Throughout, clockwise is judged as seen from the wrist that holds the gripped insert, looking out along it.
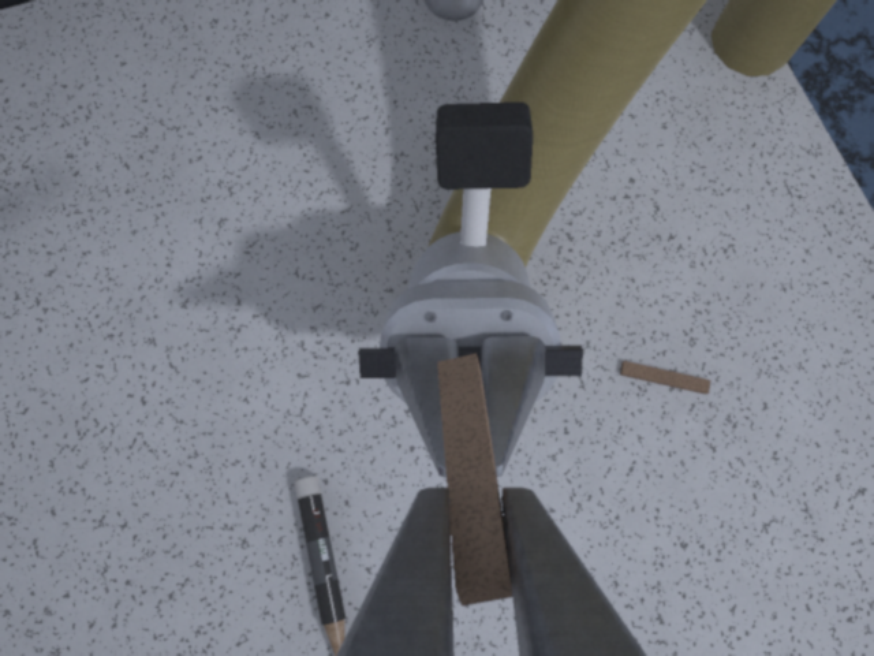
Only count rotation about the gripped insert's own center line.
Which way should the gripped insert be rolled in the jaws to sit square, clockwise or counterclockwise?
Clockwise
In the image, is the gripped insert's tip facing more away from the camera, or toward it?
Away
